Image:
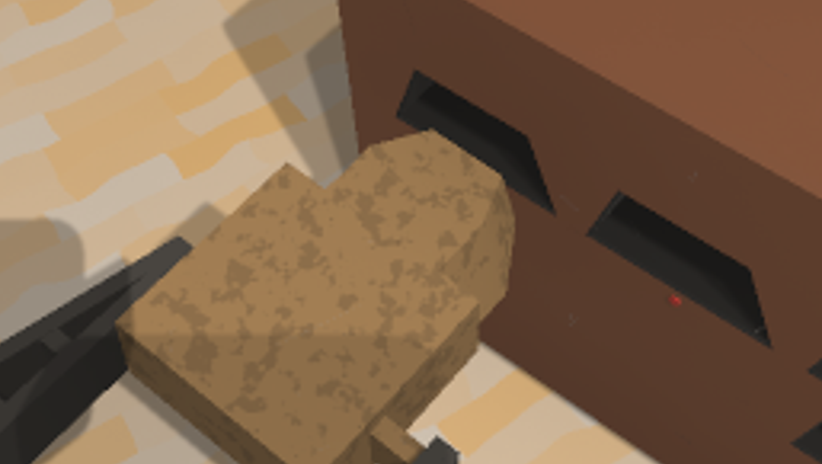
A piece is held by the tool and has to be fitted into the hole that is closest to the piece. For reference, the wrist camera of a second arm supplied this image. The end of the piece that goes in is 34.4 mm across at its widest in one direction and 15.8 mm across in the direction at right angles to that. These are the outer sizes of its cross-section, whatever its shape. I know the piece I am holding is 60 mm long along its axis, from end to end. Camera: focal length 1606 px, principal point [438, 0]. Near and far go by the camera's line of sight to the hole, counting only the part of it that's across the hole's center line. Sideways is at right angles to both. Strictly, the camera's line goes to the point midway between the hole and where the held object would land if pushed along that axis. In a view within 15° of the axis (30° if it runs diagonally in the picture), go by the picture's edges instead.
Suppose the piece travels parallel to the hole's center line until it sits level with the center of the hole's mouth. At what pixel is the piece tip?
[501, 133]
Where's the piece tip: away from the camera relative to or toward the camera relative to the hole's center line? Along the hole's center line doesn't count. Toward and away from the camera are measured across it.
toward
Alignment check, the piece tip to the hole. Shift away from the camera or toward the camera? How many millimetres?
away, 8.1 mm
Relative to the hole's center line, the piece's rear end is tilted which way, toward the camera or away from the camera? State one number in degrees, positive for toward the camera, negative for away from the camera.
0
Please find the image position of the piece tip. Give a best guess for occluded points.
[466, 169]
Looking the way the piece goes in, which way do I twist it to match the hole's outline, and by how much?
Counterclockwise, 4°
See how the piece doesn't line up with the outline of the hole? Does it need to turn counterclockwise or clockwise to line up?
counterclockwise
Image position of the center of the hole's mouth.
[471, 134]
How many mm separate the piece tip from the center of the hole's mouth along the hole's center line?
9.8 mm
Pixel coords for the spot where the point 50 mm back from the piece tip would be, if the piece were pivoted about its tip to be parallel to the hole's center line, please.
[260, 378]
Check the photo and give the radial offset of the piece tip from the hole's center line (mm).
8.8 mm
